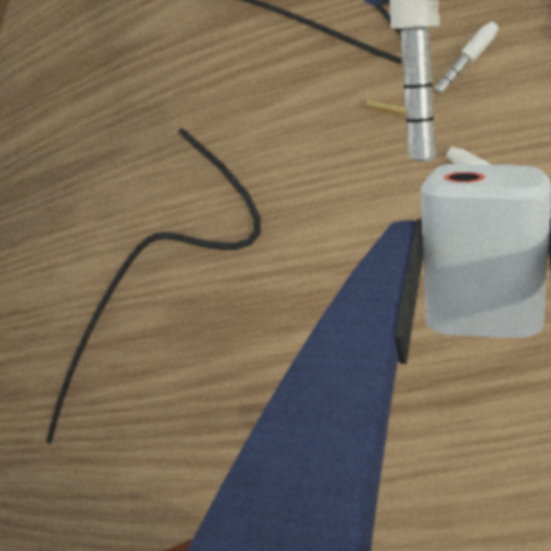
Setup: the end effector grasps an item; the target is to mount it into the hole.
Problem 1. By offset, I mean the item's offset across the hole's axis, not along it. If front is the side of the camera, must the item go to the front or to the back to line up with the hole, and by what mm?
To the front, 5.0 mm.
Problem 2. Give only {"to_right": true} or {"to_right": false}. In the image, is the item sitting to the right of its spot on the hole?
{"to_right": false}
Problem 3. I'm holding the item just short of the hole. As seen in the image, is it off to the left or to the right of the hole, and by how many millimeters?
To the left, 9.4 mm
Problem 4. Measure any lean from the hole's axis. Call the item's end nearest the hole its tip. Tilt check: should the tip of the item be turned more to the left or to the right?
left
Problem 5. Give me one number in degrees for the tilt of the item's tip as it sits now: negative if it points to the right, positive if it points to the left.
-2.3°
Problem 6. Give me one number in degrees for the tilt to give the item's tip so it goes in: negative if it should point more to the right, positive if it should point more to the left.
+2.3°
